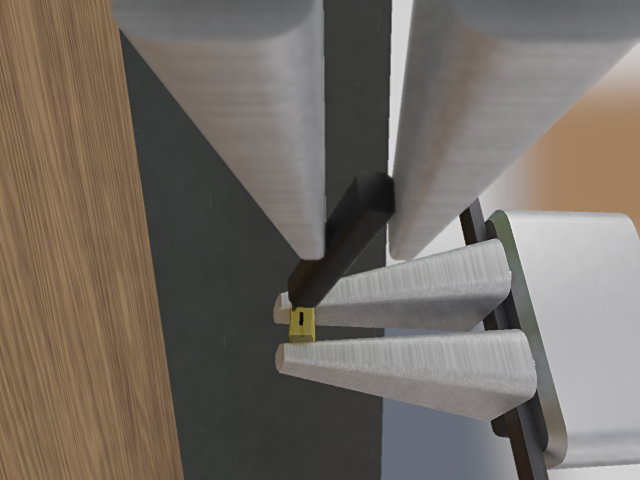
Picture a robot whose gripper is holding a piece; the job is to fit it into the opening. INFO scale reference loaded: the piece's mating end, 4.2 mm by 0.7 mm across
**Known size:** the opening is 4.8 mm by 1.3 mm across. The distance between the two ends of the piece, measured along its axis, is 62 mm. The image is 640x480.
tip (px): (292, 305)
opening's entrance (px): (301, 318)
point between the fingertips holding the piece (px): (356, 234)
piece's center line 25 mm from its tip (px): (320, 268)
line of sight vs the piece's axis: 29°
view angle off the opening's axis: 23°
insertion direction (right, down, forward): [0.01, 0.51, 0.86]
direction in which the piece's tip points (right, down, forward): [-0.33, 0.49, 0.81]
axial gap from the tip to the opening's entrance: 20 mm
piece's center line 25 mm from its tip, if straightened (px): (287, 266)
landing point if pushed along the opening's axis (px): (296, 330)

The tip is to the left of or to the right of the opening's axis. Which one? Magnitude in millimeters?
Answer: left, 2 mm

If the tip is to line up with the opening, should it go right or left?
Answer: right

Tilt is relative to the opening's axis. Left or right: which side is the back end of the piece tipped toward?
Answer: Right

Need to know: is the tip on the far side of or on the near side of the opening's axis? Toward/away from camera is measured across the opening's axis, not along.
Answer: near side

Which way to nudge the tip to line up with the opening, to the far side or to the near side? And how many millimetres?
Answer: far side, 4 mm

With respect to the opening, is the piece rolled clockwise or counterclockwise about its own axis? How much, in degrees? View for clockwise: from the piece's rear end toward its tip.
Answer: counterclockwise, 5°

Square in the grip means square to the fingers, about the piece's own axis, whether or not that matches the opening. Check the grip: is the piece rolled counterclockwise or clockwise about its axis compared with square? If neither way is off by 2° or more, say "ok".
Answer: counterclockwise
